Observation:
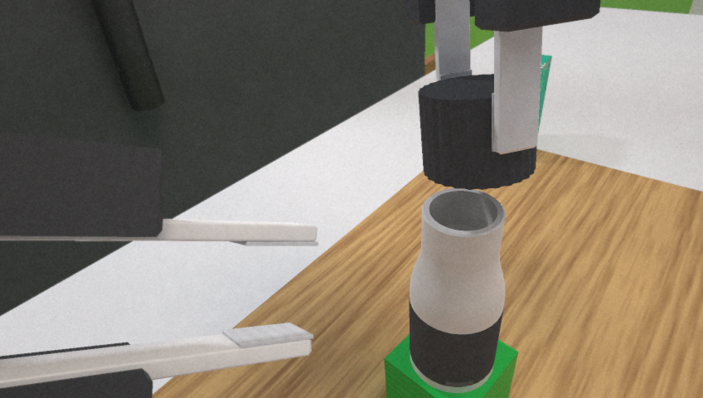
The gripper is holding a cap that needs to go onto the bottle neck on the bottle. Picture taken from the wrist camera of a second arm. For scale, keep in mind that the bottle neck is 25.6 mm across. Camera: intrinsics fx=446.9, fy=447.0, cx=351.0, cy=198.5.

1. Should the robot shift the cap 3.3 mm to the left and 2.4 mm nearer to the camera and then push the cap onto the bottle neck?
No. Swing the cap's back end 6° to the right and 9° nearer to the camera, pivoting on its bottom. Then make that move, and push it straight on.
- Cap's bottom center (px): (477, 167)
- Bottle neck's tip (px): (462, 209)
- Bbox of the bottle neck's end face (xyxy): [423, 187, 503, 234]
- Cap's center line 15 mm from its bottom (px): (477, 118)
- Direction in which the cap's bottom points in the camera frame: [0.13, 0.90, 0.41]
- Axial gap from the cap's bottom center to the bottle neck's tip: 14.3 mm
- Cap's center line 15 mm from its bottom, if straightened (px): (482, 121)
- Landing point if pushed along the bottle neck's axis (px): (473, 206)
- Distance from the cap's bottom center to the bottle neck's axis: 4.0 mm
